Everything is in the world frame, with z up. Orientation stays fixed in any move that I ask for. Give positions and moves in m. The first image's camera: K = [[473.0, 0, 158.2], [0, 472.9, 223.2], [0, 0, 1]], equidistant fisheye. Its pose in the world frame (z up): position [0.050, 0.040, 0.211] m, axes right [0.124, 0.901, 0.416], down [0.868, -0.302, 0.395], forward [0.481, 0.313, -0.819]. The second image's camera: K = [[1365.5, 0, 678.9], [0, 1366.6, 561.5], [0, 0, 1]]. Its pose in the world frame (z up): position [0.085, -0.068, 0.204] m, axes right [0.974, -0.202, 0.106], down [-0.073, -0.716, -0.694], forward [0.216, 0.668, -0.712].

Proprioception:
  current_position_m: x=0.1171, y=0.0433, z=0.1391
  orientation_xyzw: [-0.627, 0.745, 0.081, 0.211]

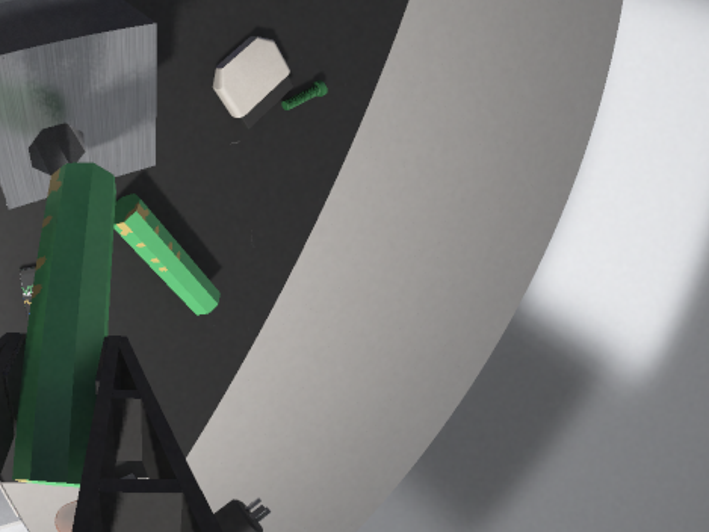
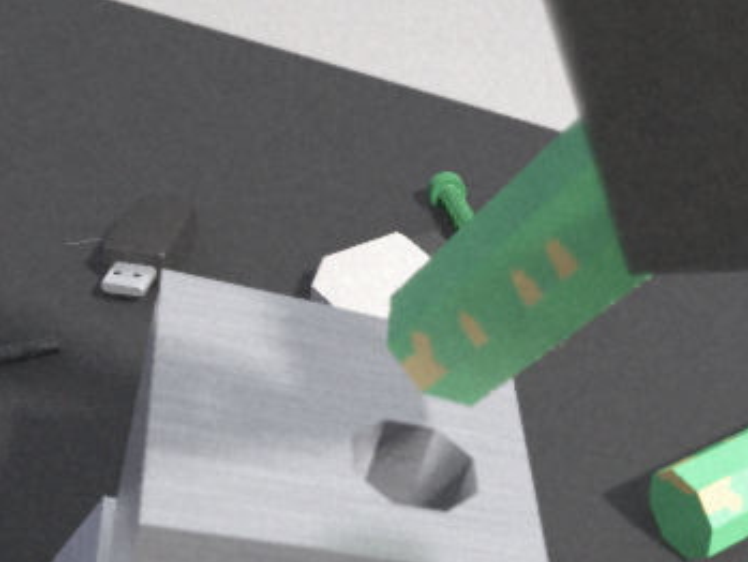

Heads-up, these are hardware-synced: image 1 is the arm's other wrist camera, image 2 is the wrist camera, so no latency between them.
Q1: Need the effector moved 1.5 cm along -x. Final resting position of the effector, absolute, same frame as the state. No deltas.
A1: x=0.1021, y=0.0433, z=0.1391
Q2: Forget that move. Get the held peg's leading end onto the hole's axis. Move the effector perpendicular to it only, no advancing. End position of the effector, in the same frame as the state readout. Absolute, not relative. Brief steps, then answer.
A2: Now at x=0.1171, y=0.0433, z=0.1391
Move by x=0.0009, y=-0.0016, z=-0.0003
x: 0.1171 + 0.0009 = 0.1180
y: 0.0433 - 0.0016 = 0.0417
z: 0.1391 - 0.0003 = 0.1388
=> x=0.1180, y=0.0417, z=0.1388
